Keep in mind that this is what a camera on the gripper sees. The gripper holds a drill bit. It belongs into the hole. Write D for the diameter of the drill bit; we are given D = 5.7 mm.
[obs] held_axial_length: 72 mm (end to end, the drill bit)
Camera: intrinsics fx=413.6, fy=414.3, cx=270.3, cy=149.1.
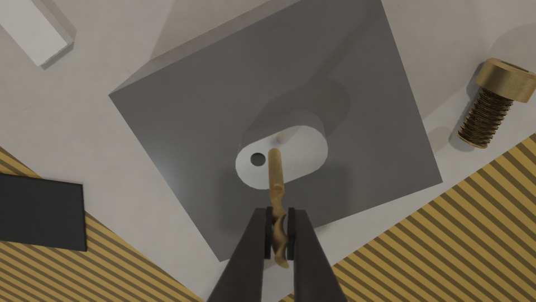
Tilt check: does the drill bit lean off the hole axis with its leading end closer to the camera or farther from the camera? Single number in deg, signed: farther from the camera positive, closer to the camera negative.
2
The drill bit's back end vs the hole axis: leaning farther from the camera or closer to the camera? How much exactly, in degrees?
closer, 2 degrees
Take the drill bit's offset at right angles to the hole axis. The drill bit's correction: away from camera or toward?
Away from the camera.
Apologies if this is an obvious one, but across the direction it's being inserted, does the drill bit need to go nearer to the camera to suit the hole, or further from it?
further
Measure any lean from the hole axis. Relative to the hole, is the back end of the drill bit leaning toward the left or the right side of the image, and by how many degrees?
Toward the right side, 3 degrees
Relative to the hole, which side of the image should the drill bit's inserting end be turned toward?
Right
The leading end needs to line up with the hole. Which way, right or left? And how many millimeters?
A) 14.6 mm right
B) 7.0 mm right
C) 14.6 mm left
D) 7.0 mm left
D
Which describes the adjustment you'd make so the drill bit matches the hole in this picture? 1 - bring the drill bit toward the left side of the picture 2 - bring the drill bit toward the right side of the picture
1
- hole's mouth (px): (258, 159)
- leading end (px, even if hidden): (274, 153)
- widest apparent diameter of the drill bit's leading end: 10 px
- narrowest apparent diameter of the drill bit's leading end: 9 px
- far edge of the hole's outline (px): (257, 166)
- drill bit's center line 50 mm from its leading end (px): (278, 217)
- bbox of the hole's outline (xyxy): [250, 152, 265, 166]
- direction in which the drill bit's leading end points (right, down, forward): [-0.02, -0.42, 0.91]
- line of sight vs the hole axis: 28 degrees
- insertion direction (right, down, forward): [0.03, -0.44, 0.90]
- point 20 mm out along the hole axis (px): (255, 181)
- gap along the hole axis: 5.5 mm
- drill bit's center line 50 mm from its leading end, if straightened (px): (270, 220)
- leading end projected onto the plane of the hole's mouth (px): (274, 147)
